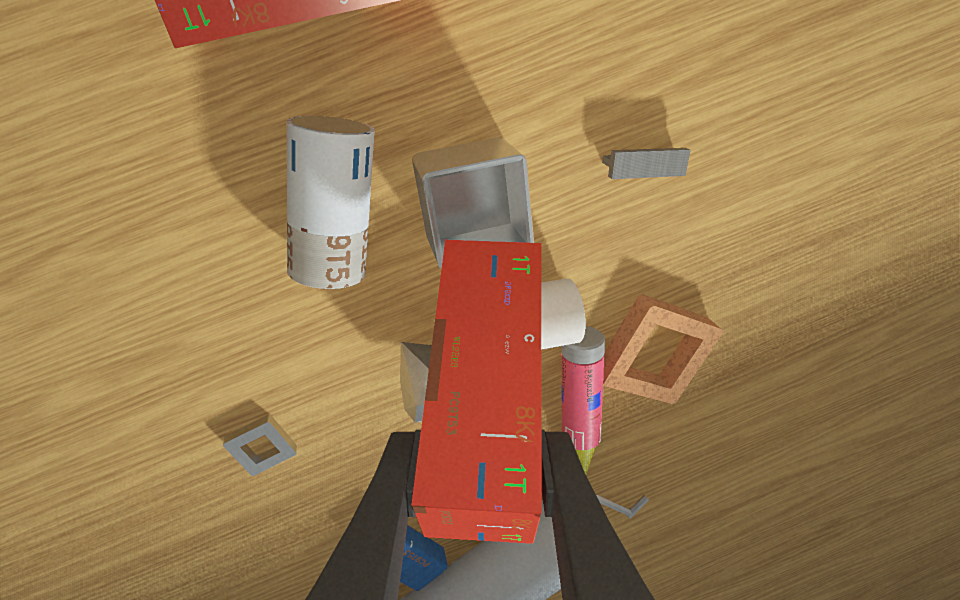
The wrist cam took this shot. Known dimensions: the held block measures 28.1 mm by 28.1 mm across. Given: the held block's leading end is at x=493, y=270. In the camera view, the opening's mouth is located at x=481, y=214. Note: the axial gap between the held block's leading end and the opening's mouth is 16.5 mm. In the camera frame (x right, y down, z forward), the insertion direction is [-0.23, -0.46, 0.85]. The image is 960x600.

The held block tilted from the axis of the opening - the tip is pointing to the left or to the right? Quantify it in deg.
16 deg right

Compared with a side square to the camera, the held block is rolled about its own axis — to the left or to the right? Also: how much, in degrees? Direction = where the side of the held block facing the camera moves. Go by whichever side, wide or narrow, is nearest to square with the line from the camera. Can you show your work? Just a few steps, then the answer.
Across its tip, its midline runs from x=448, y=268 to x=538, y=272
Square to the camera, that would run from x=448, y=267 to x=538, y=273
So it's rolled about 2° to the left
=> 2 deg left

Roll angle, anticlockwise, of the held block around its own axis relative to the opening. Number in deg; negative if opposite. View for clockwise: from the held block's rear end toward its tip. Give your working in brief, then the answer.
Across its tip, its midline runs from x=448, y=268 to x=538, y=272
Matched to the opening, that would run from x=448, y=270 to x=538, y=270
So it's rolled about 4° clockwise
=> -4

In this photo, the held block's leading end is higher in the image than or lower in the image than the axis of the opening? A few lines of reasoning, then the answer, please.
Tip at x=493, y=270, opening at x=481, y=214
Gap along the axis ≈ 16.5 mm
Pushed straight in, it lands at x=480, y=249
Its miss has a component of 35.4 px toward the bottom of the picture
Scale that way ≈ 2.82 px/mm
Offset = 35.4 / 2.82 = 12.6 mm
=> lower

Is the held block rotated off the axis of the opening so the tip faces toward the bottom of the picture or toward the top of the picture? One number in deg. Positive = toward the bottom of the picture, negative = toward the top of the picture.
-26
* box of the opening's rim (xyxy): [429, 161, 528, 264]
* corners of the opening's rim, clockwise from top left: x=429, y=180, x=520, y=161, x=528, y=245, x=444, y=264
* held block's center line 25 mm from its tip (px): x=488, y=338
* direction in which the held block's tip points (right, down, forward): [0.06, -0.82, 0.57]
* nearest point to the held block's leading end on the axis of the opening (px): x=494, y=232
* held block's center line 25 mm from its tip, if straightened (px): x=516, y=308
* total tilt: 31 deg
